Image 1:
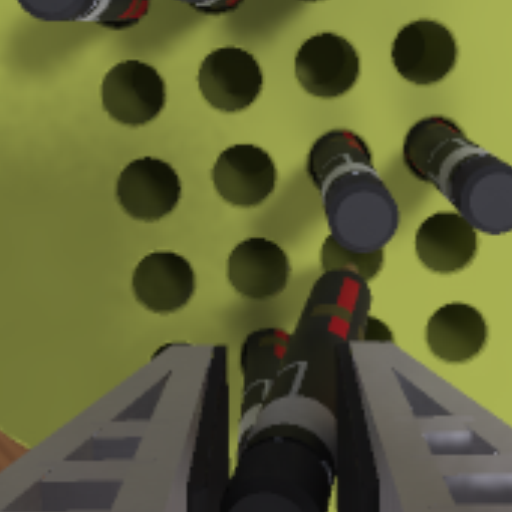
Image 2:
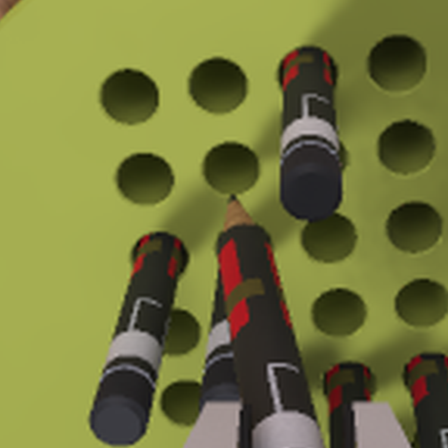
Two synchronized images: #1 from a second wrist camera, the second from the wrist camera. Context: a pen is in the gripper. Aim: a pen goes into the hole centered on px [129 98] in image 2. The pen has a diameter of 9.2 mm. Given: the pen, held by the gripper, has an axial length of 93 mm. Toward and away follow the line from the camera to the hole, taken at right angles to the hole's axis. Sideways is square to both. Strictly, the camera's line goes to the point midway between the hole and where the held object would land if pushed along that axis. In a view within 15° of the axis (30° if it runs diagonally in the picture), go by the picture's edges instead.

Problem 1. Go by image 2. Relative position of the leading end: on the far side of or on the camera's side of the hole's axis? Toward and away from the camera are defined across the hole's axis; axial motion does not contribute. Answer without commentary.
far side

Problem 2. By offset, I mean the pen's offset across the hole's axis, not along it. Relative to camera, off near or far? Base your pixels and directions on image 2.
Far

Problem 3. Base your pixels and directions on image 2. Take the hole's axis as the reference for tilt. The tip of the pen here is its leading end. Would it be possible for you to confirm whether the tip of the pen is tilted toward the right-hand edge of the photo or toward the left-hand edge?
It is tilted toward the left-hand edge.

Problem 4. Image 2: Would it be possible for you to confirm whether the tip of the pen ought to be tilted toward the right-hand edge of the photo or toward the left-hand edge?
It ought to be tilted toward the right-hand edge.

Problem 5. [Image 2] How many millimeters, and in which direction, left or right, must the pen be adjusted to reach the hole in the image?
23.5 mm, left

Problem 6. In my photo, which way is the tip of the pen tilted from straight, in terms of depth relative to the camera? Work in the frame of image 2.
Away from the camera
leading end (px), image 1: (351, 264)
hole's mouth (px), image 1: (456, 333)
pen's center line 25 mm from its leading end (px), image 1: (338, 305)
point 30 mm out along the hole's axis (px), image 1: (489, 391)
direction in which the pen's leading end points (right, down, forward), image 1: [0.13, -0.18, 0.98]
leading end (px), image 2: (232, 195)
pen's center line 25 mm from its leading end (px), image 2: (245, 258)
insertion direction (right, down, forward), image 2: [0.00, -0.31, 0.95]
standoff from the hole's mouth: 10.0 mm
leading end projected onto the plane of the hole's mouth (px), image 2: (235, 174)
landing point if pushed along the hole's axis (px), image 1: (347, 251)
